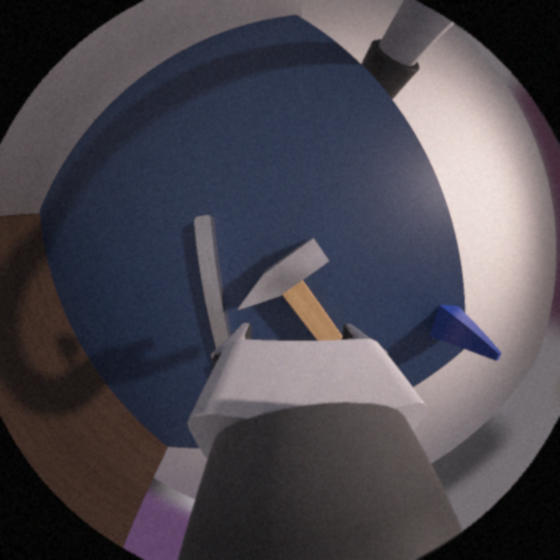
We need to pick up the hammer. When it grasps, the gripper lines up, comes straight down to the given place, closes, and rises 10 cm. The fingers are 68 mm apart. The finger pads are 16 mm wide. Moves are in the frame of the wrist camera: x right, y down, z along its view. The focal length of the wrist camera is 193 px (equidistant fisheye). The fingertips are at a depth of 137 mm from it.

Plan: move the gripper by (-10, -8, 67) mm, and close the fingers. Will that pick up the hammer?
No

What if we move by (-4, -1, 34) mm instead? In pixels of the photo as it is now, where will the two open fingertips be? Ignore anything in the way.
(252, 321) and (326, 322)

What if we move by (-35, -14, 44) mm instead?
(222, 305) and (292, 307)

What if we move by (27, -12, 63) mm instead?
(285, 305) and (347, 305)

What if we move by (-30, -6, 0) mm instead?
(213, 322) and (304, 326)

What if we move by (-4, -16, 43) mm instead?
(253, 303) and (325, 304)

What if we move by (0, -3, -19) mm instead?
(247, 336) and (351, 336)

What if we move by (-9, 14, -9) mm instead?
(237, 354) and (333, 355)
